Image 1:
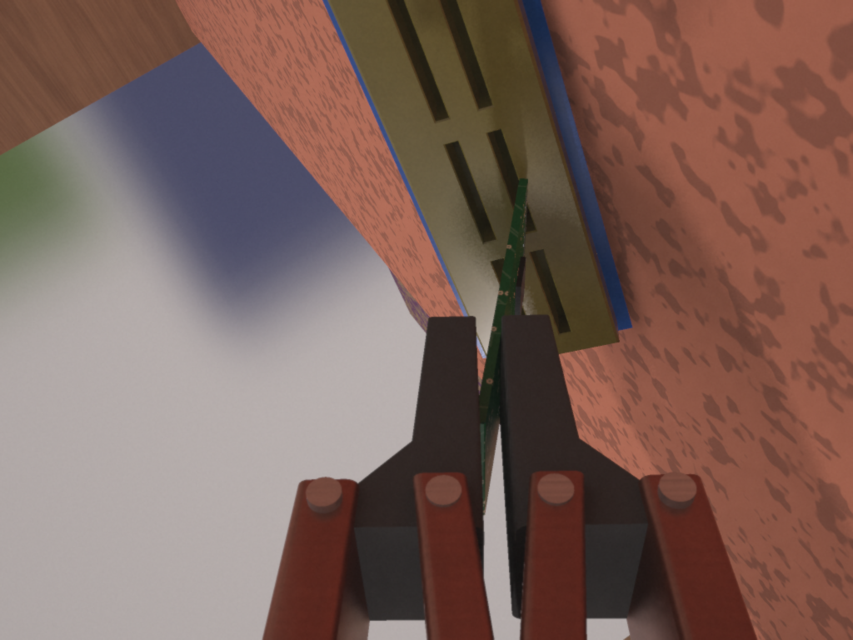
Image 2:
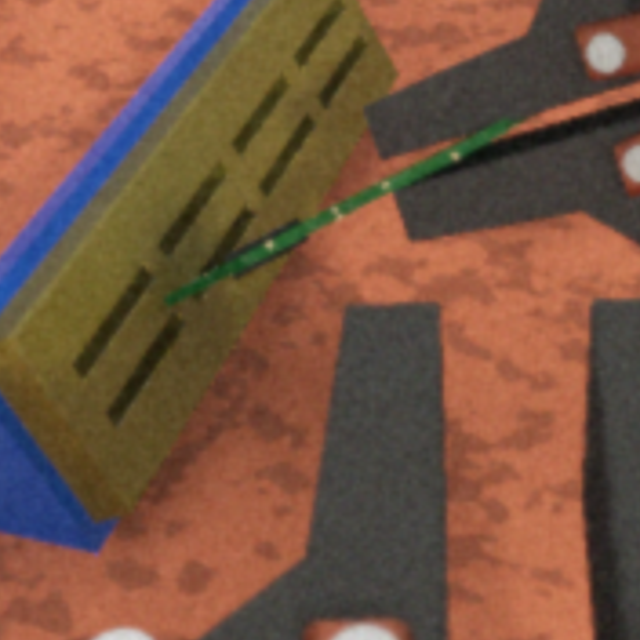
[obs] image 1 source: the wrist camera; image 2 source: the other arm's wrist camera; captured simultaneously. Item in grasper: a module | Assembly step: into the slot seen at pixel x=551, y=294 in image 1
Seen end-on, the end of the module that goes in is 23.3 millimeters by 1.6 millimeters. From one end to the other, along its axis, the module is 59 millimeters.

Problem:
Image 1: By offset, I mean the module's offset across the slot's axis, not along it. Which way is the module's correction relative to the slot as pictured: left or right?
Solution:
Right
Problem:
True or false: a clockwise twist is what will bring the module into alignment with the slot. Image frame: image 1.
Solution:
False
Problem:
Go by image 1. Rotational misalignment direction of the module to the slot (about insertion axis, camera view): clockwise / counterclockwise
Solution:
clockwise
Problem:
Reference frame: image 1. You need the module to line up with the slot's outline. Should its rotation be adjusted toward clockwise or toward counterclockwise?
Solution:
It should be adjusted toward counterclockwise.
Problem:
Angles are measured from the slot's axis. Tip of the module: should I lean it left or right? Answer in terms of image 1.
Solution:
Left.
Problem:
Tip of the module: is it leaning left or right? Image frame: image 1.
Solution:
Right.
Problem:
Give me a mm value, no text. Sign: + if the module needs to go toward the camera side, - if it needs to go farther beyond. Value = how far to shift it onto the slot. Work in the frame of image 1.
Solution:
-19.5
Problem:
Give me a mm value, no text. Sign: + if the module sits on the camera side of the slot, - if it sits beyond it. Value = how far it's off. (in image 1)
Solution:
19.5
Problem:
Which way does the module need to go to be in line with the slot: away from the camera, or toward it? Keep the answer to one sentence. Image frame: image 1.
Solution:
It needs to go away from the camera.
